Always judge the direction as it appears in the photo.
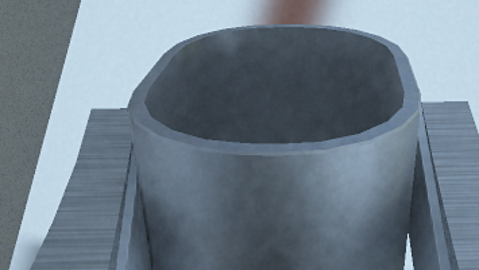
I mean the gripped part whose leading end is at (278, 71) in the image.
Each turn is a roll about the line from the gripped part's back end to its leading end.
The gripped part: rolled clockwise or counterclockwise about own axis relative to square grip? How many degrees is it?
5.2 degrees clockwise
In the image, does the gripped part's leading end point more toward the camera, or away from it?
Toward
